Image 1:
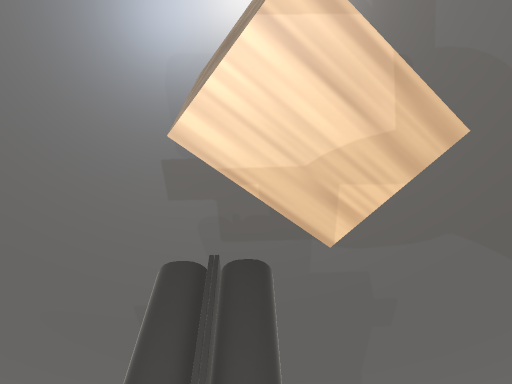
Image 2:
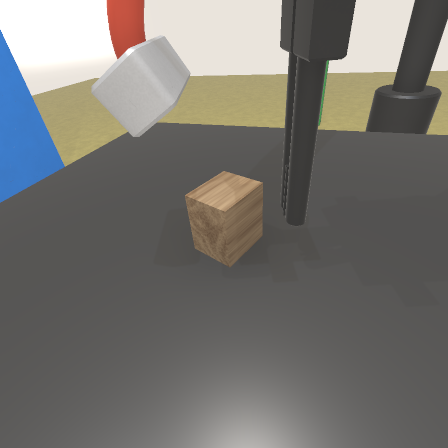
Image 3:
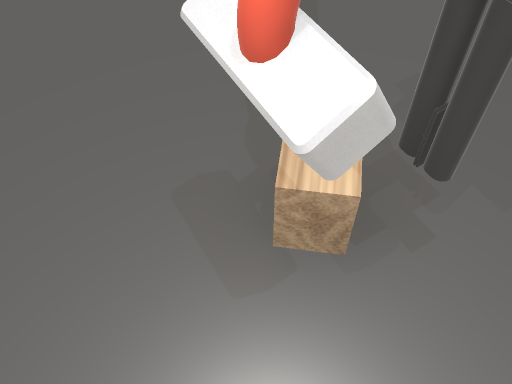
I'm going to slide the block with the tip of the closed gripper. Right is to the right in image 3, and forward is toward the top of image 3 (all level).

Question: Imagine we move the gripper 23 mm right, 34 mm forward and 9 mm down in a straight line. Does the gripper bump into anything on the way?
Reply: No.
